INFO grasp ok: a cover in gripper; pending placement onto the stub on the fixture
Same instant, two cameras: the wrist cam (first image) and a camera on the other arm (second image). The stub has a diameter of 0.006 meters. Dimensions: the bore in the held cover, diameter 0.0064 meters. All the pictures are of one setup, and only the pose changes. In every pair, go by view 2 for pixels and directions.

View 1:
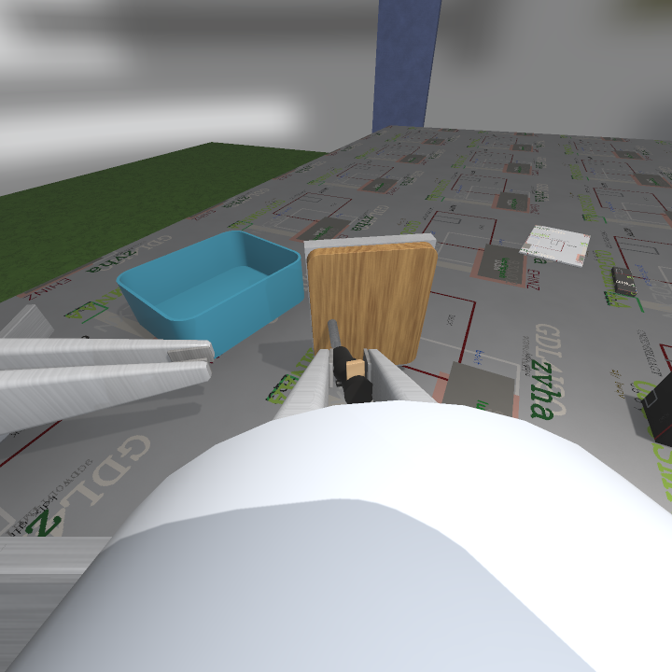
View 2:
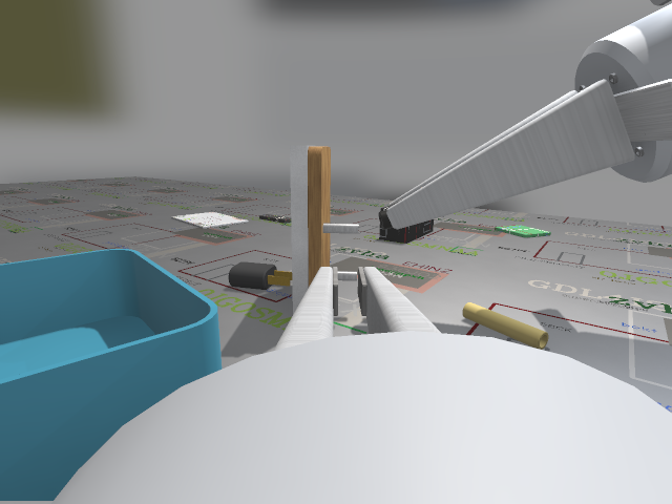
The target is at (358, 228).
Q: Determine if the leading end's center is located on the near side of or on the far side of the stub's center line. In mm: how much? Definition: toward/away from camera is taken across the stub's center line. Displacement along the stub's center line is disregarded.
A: Near side, 0.5 mm
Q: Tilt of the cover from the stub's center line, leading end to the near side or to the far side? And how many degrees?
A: Near side, 5°
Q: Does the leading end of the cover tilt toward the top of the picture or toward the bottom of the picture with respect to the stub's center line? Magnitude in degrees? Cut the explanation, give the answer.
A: Down, 16°

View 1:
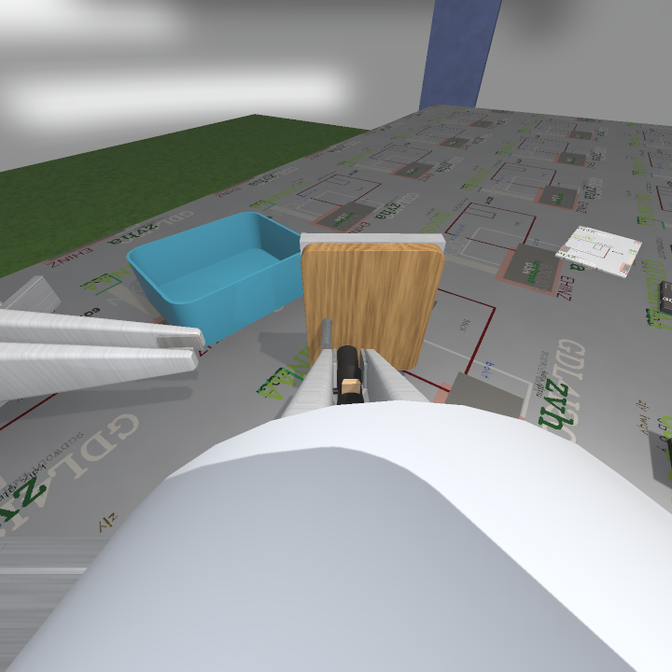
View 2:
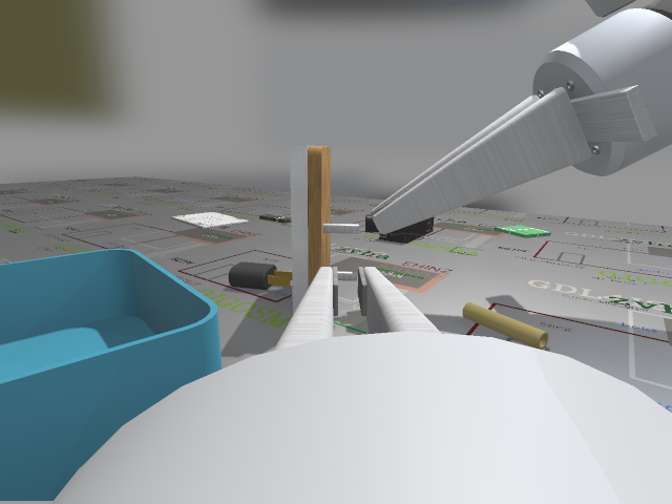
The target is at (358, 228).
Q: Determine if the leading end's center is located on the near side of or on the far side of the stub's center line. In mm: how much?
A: Far side, 11.3 mm
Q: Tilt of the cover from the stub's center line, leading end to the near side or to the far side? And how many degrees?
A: Near side, 2°
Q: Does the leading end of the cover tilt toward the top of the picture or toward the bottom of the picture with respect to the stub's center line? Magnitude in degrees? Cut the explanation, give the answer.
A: 0°

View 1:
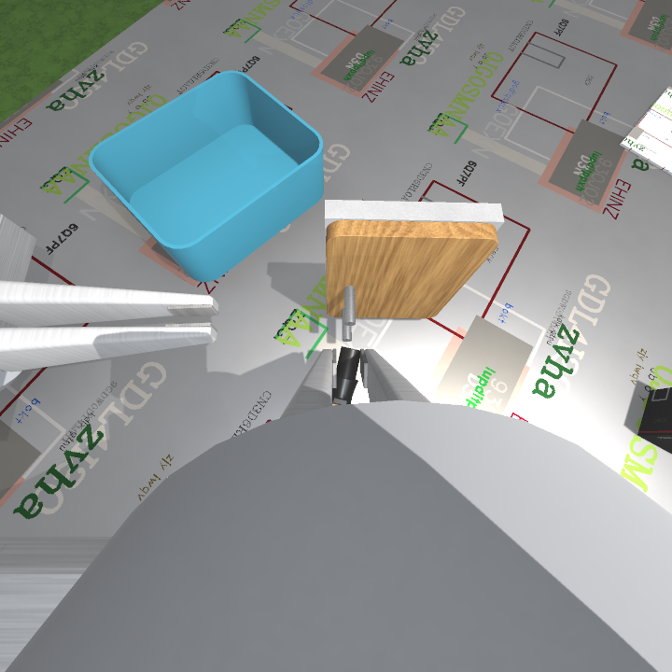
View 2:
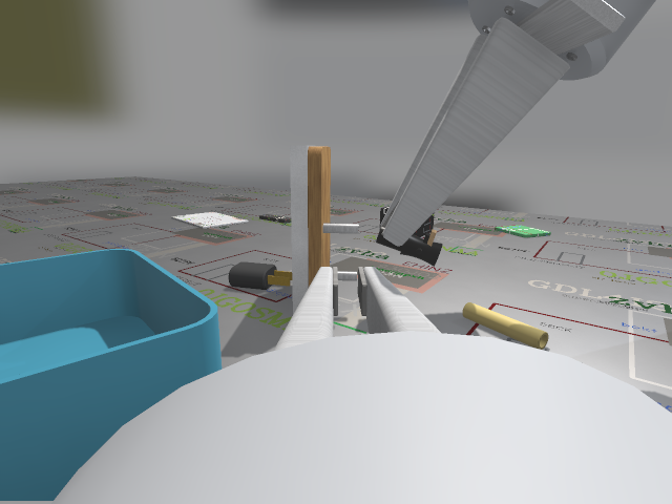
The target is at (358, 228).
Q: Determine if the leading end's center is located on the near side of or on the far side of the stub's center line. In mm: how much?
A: Far side, 1.6 mm
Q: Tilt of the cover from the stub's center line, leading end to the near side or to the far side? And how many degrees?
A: Far side, 9°
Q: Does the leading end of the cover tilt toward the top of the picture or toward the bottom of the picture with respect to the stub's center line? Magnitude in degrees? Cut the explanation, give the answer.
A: Up, 18°
